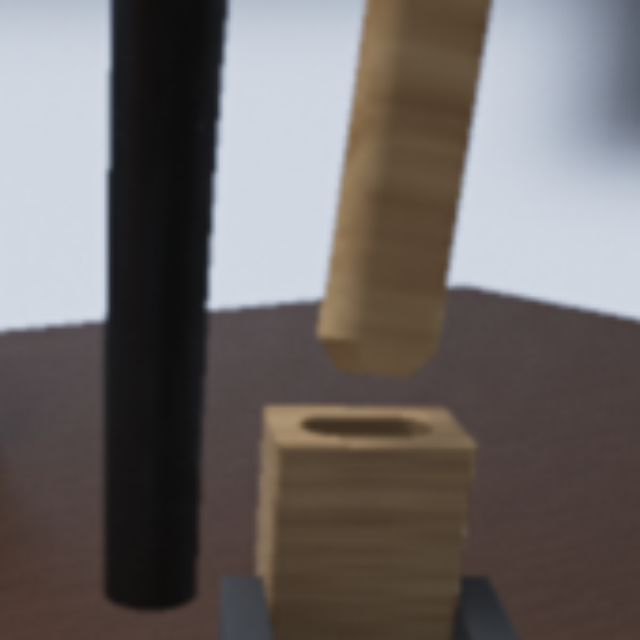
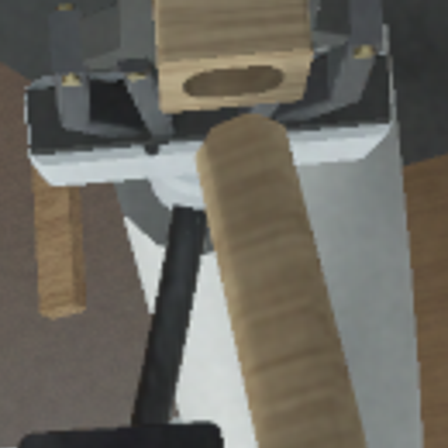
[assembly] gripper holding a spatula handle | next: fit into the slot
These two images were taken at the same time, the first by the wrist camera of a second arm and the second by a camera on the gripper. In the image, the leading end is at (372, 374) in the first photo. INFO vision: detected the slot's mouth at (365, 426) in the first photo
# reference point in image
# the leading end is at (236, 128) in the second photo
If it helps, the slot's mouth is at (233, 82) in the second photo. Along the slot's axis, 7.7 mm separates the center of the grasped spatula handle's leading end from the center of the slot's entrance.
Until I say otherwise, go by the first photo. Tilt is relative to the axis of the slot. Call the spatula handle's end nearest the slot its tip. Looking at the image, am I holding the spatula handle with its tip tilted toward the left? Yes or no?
Yes

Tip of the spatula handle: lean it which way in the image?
Right

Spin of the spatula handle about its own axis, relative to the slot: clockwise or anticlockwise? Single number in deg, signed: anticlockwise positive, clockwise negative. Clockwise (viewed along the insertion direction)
+19

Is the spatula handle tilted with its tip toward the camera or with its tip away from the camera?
It's tilted 14° with its tip toward the camera.

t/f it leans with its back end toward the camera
false

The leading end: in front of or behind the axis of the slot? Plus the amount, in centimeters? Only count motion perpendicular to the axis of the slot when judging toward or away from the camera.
0.19 cm in front

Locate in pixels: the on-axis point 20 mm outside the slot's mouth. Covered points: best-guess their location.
(379, 278)

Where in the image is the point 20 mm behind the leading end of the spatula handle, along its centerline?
(396, 219)

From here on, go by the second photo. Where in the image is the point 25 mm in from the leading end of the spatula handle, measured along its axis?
(264, 248)

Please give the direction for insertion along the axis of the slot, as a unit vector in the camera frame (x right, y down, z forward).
[-0.06, -0.99, 0.15]

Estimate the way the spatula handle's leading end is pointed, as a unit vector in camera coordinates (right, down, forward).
[-0.15, -0.92, 0.37]

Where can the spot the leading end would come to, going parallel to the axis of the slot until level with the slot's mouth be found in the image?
(232, 87)

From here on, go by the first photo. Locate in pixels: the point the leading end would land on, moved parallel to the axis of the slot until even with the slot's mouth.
(367, 430)

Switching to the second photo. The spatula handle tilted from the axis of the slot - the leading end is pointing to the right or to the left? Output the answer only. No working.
left

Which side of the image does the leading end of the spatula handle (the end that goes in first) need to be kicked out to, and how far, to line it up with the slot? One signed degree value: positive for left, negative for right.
-7°

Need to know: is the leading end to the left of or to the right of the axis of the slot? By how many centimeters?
0.02 cm left
